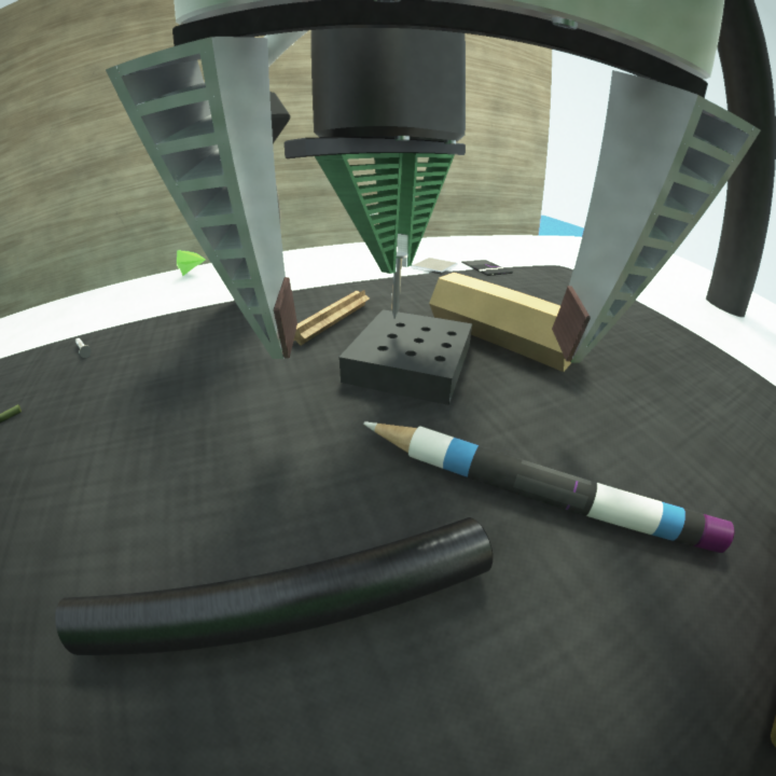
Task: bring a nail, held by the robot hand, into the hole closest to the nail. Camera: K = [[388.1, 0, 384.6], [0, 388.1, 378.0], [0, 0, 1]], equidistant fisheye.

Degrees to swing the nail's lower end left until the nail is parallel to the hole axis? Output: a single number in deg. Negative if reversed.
-2

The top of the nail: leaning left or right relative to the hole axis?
right

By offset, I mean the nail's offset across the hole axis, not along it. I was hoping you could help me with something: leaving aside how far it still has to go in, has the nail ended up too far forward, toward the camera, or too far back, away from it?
back

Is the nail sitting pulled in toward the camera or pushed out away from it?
Pushed out away from the camera, 3.8 mm.
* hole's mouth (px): (392, 336)
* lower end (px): (394, 318)
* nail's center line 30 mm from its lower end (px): (398, 254)
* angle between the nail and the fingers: 3°
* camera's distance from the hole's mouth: 17.6 cm
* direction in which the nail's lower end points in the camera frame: [-0.04, 0.84, 0.54]
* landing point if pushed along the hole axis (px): (394, 332)
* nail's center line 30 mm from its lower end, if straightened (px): (395, 254)
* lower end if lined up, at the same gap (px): (392, 322)
